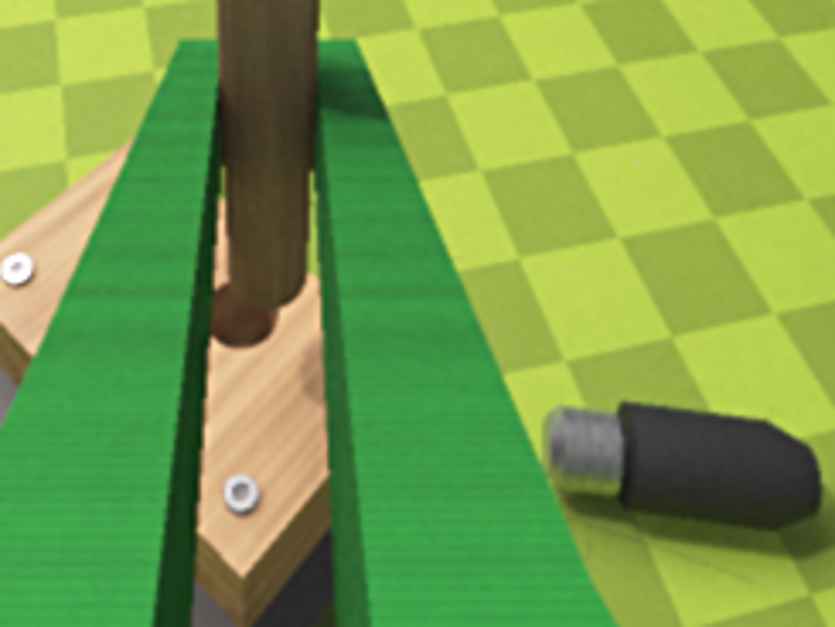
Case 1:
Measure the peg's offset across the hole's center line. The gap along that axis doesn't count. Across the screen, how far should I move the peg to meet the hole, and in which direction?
3.2 mm to the left

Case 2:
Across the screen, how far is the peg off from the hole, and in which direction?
3.2 mm to the right

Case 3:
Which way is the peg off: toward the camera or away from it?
Toward the camera, 4.1 mm.

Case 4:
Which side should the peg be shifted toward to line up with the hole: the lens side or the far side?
the far side
